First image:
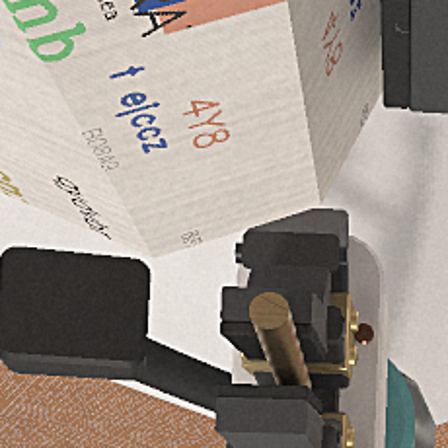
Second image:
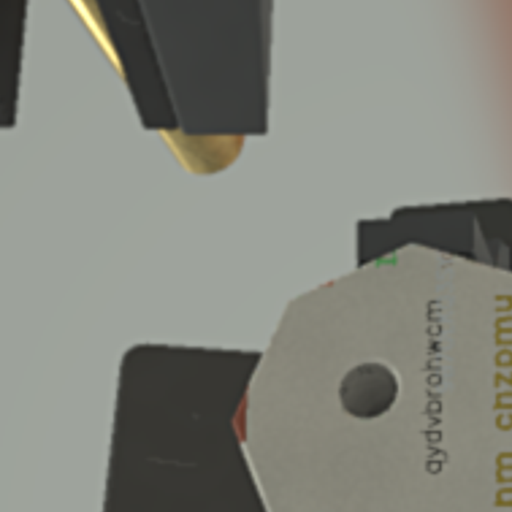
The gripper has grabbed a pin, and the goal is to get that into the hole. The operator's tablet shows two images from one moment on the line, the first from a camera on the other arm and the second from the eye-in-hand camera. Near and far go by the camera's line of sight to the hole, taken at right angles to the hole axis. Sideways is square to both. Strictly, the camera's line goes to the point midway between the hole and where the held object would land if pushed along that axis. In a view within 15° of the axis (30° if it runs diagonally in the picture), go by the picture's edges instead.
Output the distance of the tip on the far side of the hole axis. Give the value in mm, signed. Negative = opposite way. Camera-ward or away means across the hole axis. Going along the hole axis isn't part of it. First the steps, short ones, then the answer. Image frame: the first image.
The first image: tip at (269, 310), hole at (201, 111)
The second image: tip at (208, 141), hole at (367, 388)
Let g be the gap along the axis, d the offset away from the first image's camera, and s the offset to the right in the first image
s ≈ -0.1 mm
In the first image it looks 30.4 mm out along the axis: 0.57 g - 0.82 d = 30.4
In the second image it looks -0.4 mm across the axis (right is positive): 0.62 d + 0.78 s = -0.4
Solving: g = 52.6 mm, d = -0.5 mm
Final answer: -0.5
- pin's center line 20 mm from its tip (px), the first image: (284, 354)
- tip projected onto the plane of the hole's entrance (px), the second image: (363, 387)
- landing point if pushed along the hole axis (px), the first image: (202, 115)
